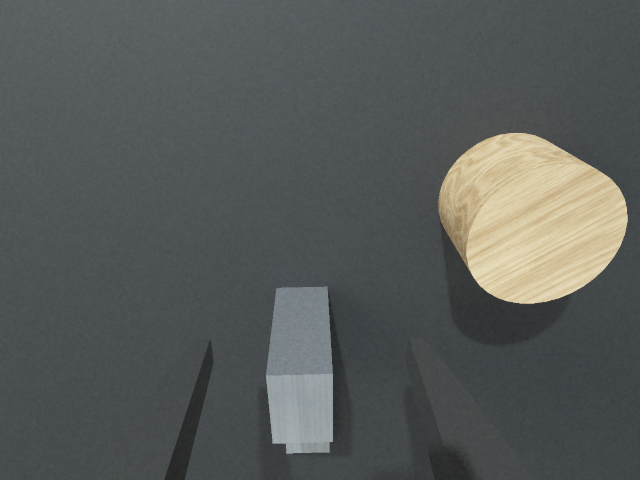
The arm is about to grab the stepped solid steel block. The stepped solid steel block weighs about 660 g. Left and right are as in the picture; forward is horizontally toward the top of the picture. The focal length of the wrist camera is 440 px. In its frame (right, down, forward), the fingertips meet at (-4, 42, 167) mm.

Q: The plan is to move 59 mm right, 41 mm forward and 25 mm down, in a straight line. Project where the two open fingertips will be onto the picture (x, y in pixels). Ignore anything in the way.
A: (366, 223) and (555, 223)

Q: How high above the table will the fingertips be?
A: 33 mm

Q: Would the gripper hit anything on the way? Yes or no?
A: Yes
